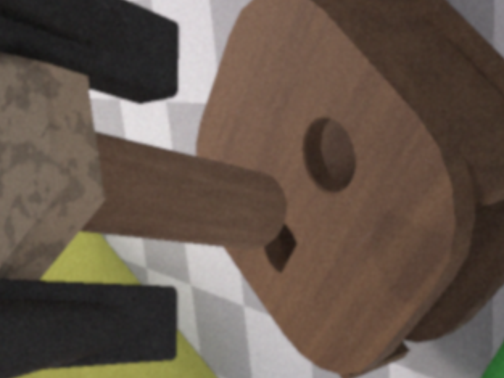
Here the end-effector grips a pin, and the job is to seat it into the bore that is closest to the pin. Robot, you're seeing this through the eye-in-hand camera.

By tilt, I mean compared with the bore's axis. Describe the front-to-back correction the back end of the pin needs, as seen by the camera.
Leaning away from the camera
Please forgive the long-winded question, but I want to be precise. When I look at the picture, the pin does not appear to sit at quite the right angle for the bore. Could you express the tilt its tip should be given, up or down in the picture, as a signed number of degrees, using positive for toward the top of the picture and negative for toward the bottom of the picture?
+14°
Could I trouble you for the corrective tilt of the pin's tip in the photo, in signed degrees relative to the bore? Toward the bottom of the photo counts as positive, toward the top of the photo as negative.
-14°
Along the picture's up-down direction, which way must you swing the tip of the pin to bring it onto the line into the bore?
Upward
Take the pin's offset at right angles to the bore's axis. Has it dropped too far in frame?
Yes
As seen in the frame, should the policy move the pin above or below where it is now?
Above
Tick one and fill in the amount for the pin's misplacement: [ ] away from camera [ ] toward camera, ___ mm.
Toward camera, 2.7 mm
